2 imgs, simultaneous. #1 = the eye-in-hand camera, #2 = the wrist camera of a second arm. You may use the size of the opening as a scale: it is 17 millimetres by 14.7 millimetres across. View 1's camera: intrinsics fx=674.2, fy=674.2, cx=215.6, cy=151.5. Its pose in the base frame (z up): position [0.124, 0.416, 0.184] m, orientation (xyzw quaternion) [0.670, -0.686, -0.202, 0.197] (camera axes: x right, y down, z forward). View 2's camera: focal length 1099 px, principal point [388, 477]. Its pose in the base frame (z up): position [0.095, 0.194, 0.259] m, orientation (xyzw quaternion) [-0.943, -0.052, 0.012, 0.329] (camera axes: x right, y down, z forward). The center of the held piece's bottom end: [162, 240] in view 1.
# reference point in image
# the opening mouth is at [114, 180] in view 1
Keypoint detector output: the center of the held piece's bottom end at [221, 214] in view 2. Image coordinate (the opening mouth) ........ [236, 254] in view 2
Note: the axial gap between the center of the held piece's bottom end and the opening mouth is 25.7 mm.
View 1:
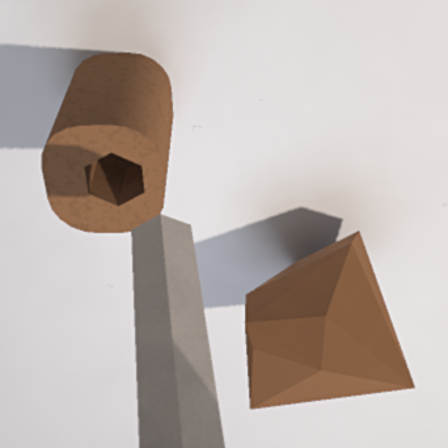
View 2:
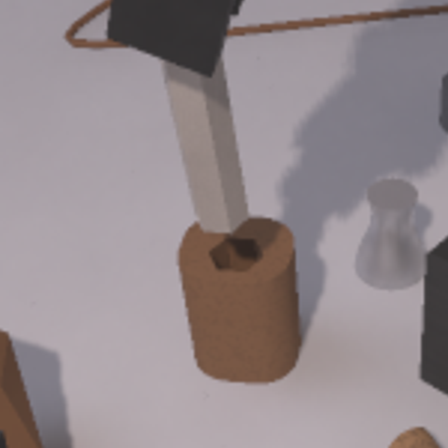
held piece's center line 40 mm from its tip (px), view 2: [198, 94]
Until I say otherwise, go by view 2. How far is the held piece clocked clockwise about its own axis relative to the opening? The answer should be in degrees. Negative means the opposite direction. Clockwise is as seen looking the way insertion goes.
+1
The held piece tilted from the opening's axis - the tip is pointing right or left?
right
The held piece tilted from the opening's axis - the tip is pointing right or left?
right
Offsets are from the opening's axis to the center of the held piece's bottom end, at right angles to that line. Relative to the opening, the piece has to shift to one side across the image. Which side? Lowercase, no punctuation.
right
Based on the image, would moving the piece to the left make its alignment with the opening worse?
Yes
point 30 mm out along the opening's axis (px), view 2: [225, 169]
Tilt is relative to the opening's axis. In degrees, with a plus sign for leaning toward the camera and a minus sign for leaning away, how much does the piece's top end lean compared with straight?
+7°
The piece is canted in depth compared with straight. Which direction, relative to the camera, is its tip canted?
Away from the camera
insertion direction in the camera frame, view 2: [-0.01, 0.62, 0.78]
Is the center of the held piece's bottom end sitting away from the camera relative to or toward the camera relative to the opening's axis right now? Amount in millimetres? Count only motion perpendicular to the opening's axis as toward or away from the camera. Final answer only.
toward, 13.8 mm
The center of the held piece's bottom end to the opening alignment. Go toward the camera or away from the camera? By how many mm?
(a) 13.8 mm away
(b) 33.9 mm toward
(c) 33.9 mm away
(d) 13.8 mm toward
a
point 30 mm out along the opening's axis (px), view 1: [97, 258]
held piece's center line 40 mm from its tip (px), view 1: [176, 390]
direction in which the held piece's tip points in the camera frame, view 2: [0.01, 0.52, 0.86]
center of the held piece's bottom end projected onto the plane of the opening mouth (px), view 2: [231, 286]
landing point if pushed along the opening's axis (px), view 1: [168, 175]
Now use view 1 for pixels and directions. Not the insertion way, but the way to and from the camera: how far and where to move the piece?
4.1 mm farther from the camera
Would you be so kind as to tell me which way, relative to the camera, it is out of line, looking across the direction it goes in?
Toward the camera
